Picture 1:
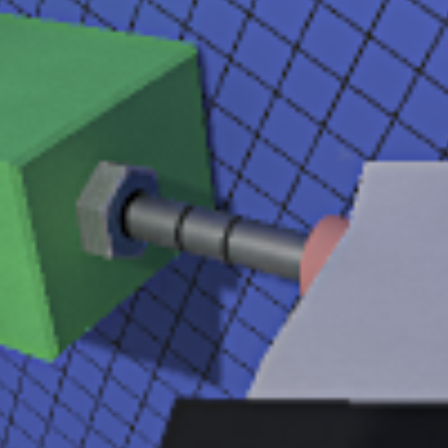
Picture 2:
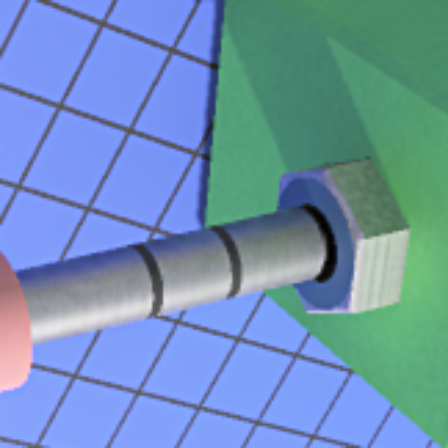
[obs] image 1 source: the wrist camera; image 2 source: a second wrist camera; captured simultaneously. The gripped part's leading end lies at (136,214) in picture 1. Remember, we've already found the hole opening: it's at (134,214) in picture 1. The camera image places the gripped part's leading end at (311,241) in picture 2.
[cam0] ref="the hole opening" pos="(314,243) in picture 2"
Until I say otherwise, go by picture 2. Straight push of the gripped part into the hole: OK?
Yes. It's lined up and straight, so guide it straight in.
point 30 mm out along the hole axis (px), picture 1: (322,261)
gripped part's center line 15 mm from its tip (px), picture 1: (225,237)
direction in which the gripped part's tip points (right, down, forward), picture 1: [-0.92, -0.20, 0.34]
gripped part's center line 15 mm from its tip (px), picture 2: (159,276)
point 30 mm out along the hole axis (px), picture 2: (0,316)
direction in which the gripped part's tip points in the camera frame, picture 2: [0.92, -0.20, 0.34]
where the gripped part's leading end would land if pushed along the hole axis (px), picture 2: (313,240)
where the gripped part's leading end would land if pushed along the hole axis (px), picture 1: (135,214)
